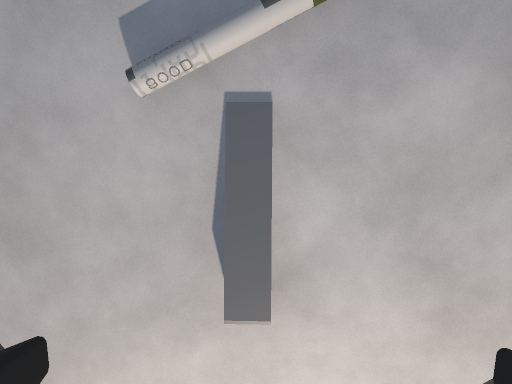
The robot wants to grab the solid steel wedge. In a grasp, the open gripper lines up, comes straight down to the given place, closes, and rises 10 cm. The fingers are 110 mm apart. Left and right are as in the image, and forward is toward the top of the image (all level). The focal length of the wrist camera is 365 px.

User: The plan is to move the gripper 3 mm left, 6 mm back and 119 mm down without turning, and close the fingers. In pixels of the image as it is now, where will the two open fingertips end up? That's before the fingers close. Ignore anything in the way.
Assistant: (166, 235) and (360, 238)

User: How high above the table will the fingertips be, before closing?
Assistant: 7 mm

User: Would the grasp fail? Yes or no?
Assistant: No

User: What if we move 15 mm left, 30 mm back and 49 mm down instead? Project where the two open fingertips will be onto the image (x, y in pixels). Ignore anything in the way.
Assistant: (91, 344) and (369, 351)
